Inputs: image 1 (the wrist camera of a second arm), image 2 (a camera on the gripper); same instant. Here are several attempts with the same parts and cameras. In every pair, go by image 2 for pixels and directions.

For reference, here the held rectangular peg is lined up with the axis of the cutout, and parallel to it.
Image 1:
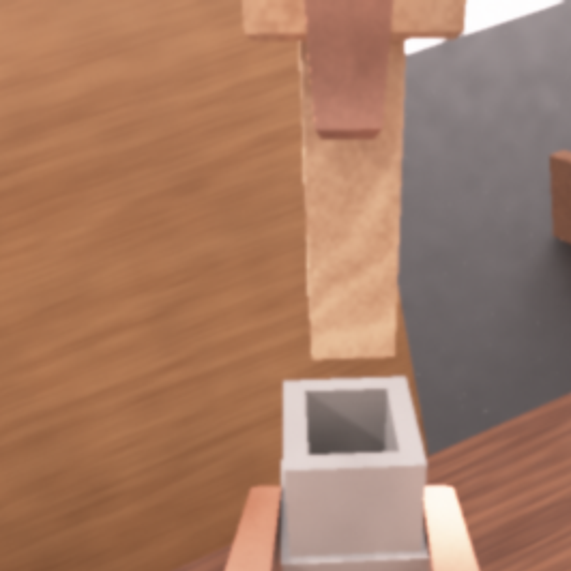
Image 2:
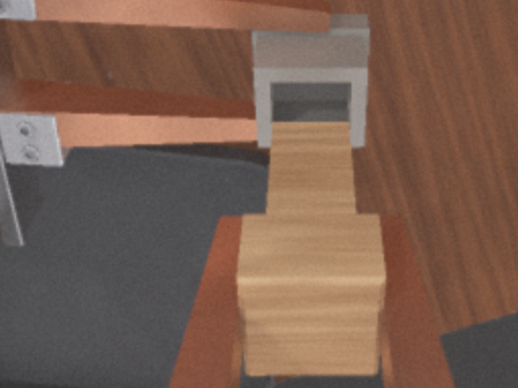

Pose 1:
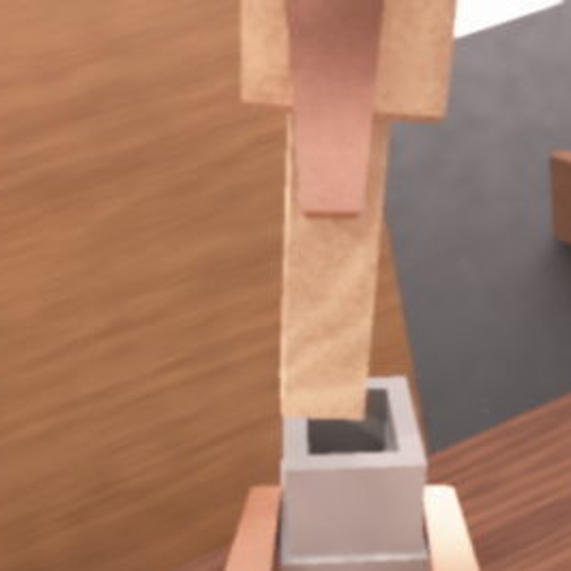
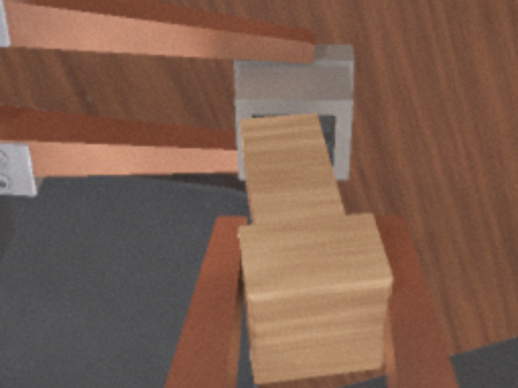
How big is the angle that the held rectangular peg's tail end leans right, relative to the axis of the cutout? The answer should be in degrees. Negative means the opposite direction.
8

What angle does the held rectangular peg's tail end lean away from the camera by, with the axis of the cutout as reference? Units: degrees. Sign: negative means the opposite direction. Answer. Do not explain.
5

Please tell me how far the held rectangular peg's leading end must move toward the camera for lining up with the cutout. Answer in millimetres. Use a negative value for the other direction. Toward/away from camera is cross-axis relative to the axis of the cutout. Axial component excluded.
-5

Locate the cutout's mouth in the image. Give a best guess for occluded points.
[293, 141]

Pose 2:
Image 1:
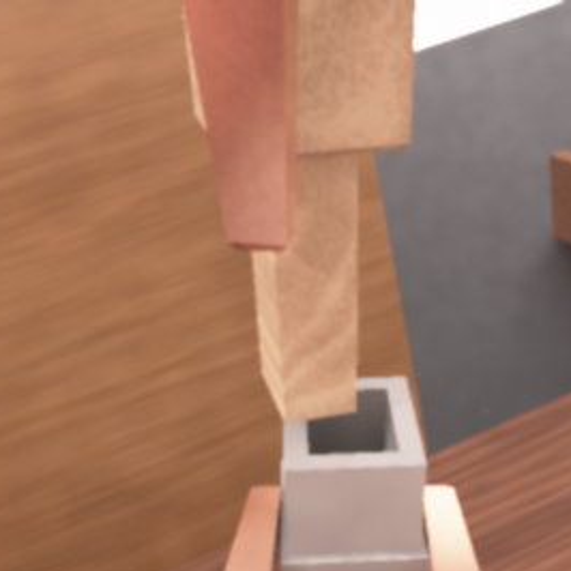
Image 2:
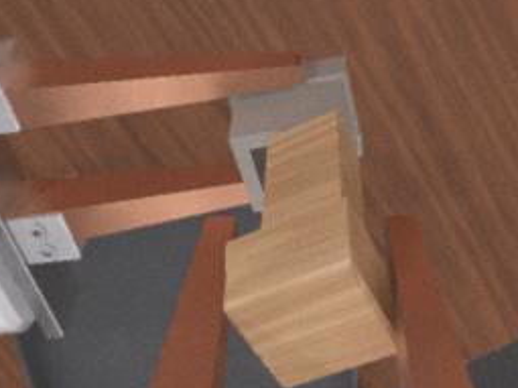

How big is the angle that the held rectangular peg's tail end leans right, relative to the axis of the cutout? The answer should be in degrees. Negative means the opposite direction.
0

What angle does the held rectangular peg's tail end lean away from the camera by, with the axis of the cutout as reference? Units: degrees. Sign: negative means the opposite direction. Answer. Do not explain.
0

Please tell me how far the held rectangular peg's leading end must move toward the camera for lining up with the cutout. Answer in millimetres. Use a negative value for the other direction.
-9

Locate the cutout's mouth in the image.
[296, 166]

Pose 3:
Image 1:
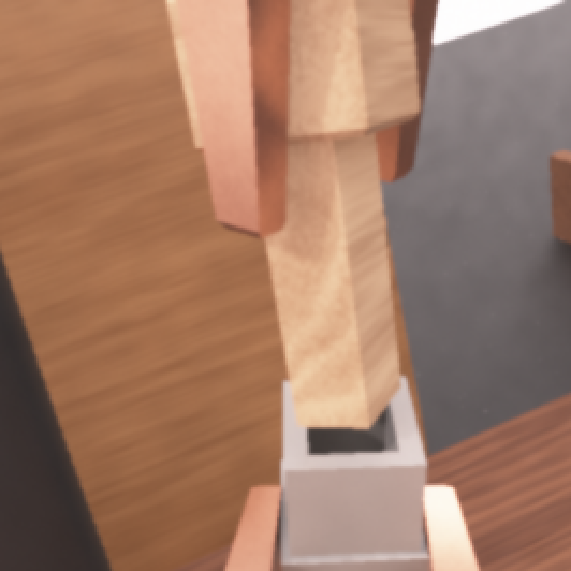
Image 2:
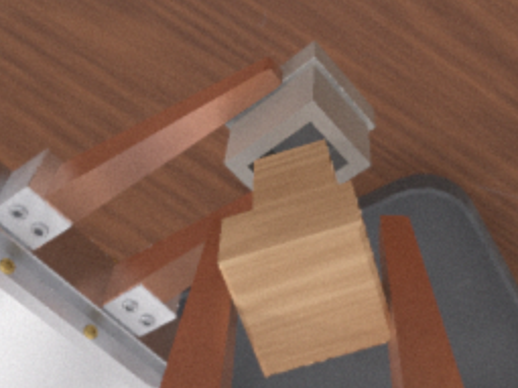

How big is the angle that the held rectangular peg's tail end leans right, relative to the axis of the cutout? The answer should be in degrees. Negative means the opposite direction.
3

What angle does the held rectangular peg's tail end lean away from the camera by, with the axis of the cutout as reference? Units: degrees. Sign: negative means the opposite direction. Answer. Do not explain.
-12

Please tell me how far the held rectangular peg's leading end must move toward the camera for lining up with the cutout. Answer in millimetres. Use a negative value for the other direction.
0

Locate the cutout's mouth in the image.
[297, 164]

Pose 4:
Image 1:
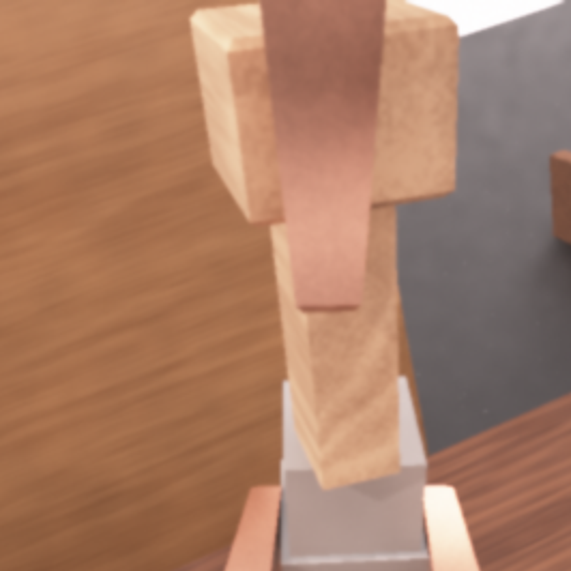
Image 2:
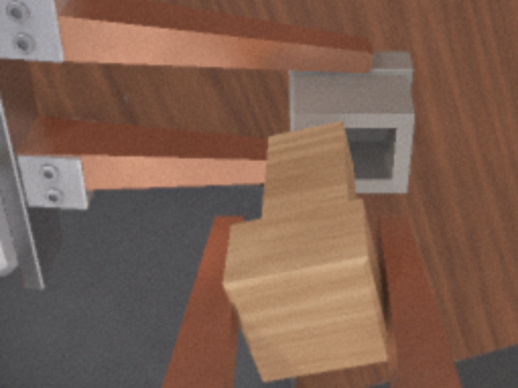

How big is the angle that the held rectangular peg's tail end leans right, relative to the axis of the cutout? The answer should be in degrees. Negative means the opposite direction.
0

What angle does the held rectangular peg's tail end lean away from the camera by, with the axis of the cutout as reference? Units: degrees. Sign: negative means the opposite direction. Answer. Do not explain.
-3

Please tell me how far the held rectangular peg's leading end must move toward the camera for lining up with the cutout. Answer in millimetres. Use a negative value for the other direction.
-2

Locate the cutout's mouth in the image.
[352, 154]

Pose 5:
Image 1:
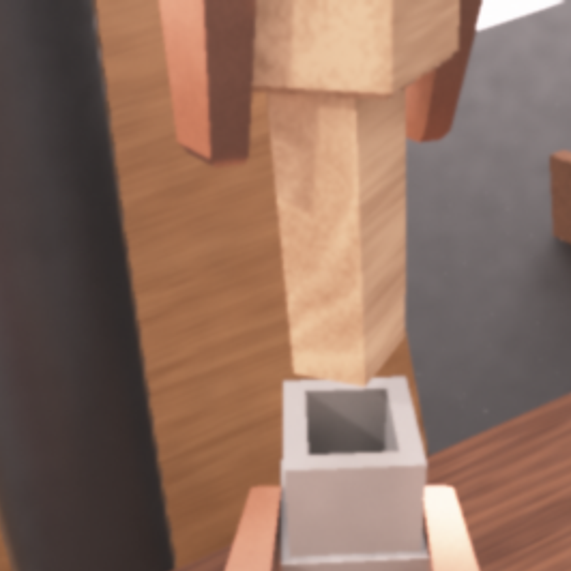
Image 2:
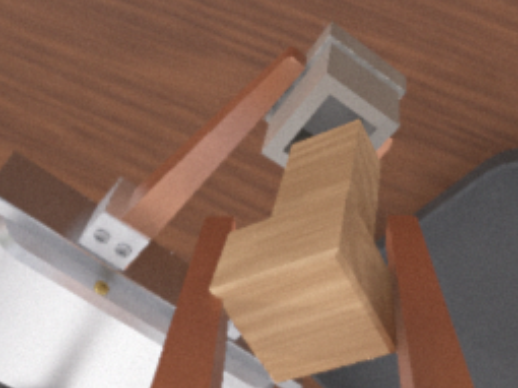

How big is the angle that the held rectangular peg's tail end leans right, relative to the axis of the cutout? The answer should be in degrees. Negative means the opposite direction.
-2

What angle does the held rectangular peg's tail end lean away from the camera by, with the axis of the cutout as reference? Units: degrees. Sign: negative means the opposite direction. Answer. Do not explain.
0

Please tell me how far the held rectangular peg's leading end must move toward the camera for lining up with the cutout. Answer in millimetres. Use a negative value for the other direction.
-3

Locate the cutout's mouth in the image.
[329, 139]
